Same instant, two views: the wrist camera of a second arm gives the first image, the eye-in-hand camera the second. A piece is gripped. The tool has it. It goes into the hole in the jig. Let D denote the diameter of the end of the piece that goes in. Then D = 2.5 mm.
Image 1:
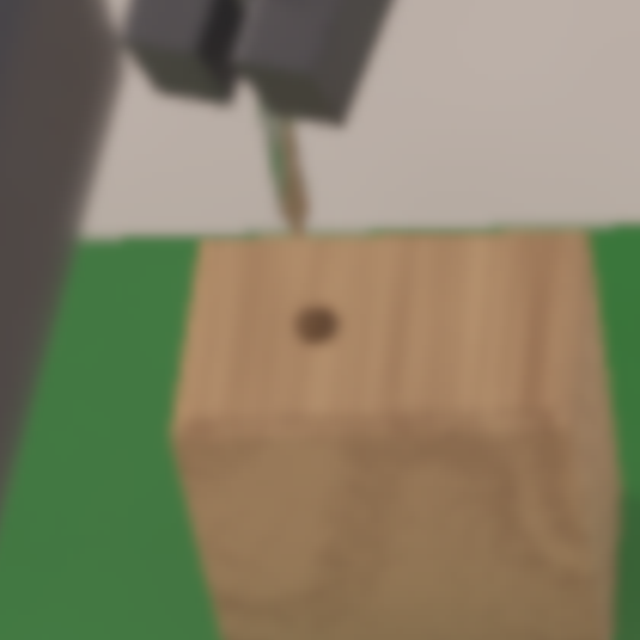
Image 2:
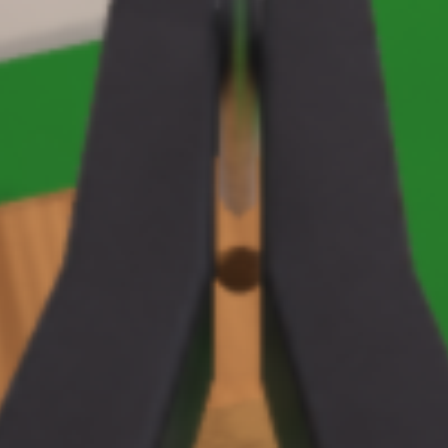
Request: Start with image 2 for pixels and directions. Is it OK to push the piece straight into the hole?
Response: Yes. It's lined up and straight, so guide it straight in.
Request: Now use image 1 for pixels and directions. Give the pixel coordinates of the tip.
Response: (300, 237)
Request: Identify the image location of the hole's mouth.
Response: (317, 323)
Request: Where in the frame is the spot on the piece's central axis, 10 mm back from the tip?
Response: (283, 152)
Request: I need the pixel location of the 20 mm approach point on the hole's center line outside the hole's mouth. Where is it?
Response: (284, 159)
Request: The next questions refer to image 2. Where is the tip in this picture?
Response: (238, 215)
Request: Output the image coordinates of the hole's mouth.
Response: (238, 268)
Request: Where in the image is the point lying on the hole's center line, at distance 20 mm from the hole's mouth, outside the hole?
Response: (239, 163)
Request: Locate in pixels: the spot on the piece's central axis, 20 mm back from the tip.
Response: (239, 97)
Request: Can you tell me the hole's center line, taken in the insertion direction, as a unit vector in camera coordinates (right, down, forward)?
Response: [-0.01, 0.52, 0.85]
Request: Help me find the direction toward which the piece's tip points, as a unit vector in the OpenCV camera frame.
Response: [-0.01, 0.52, 0.85]
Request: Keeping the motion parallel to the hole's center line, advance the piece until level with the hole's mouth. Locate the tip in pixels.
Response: (238, 268)
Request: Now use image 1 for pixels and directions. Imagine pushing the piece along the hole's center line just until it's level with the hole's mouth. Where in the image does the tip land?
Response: (318, 323)
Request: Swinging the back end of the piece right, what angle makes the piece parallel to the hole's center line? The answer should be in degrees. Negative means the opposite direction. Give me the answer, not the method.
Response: 0
